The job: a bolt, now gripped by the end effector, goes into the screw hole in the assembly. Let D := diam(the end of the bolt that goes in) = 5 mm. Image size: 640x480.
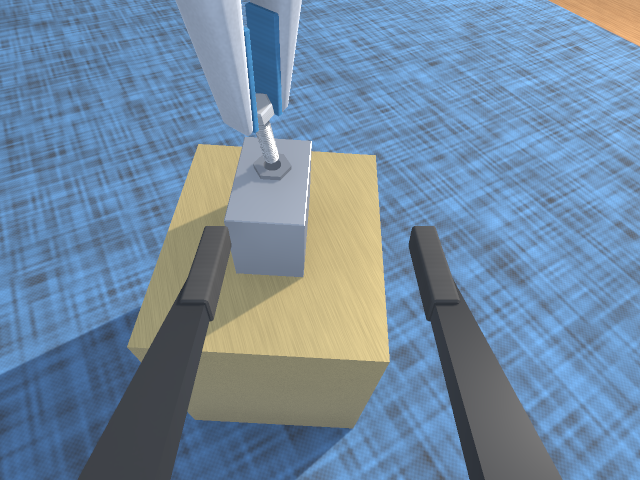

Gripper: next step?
Swing the bolt's rear end 8° to the right and 13° further from the camera, pivoting on its bottom. Move the bolt 0.7 mm nearer to the camera. Then guide it straight in.
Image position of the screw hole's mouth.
[272, 164]
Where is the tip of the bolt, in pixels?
[271, 157]
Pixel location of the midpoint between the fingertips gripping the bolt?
[257, 117]
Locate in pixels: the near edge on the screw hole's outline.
[272, 170]
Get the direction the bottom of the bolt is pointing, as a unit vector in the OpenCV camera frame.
[0.06, 0.38, 0.92]
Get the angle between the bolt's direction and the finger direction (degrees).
15°
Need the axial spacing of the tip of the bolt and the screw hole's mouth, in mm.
2.4 mm
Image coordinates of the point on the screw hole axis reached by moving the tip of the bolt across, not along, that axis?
[271, 158]
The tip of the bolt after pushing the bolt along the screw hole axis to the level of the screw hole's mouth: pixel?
[272, 163]
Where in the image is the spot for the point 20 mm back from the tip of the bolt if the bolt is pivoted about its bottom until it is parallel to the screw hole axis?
[268, 103]
